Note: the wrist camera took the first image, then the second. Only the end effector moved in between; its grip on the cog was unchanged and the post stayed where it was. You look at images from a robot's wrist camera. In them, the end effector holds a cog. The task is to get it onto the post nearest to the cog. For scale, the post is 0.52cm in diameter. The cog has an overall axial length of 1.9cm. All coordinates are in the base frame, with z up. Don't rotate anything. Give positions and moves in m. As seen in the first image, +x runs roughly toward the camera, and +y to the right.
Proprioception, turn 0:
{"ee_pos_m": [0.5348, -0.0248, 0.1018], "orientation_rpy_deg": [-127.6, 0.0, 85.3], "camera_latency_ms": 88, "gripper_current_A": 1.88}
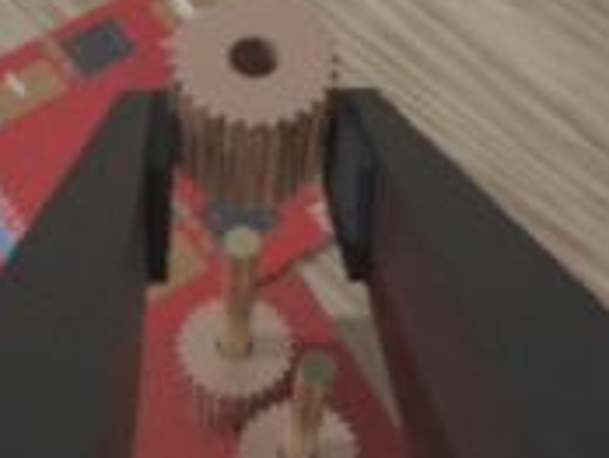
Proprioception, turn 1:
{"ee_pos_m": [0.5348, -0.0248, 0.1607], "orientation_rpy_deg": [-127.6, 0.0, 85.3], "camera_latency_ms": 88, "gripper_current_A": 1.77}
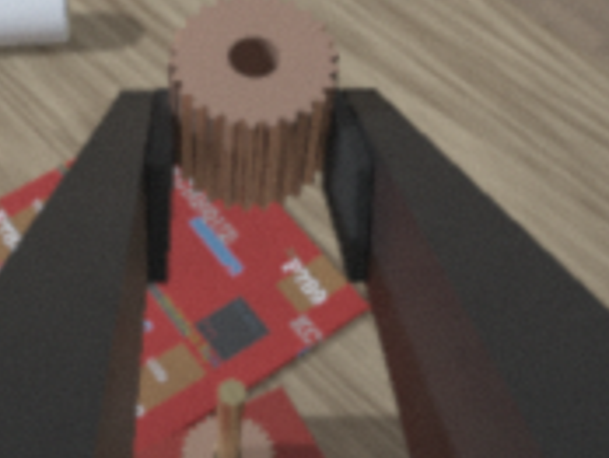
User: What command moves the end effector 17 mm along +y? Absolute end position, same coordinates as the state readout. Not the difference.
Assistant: [0.5348, -0.0078, 0.1607]

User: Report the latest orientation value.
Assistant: [-127.6, 0.0, 85.3]
